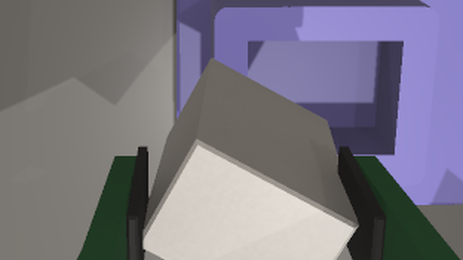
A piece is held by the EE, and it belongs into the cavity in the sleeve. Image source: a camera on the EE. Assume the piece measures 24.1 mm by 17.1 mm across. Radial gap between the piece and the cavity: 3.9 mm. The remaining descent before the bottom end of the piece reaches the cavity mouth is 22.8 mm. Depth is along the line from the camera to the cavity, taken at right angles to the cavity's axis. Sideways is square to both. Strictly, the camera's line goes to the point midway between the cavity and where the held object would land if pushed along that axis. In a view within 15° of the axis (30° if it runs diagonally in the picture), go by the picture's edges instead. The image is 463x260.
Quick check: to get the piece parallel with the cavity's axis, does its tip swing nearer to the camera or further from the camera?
Nearer
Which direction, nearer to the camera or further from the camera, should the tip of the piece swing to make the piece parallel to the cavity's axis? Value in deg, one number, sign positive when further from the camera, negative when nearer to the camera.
-2
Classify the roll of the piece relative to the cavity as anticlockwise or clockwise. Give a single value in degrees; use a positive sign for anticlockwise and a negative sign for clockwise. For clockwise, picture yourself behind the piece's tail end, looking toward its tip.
-28
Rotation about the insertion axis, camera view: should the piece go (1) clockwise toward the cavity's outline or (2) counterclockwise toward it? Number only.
2
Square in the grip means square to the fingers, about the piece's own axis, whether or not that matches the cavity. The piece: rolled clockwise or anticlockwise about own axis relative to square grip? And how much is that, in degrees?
Clockwise, 28 deg
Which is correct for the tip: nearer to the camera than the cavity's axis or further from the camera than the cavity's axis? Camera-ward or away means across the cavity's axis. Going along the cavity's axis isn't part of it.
Nearer
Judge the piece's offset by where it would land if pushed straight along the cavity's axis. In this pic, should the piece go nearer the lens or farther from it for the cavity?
Farther
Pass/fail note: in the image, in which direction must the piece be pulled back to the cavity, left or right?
Right
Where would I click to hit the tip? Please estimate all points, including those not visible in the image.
(246, 127)
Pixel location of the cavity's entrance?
(322, 99)
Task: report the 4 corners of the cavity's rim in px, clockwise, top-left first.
(248, 41), (403, 41), (394, 155), (245, 155)
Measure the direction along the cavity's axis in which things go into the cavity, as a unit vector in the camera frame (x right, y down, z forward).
[0.00, -0.33, 0.94]
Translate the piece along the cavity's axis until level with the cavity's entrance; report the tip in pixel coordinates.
(239, 94)
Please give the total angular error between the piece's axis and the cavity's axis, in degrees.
4 deg
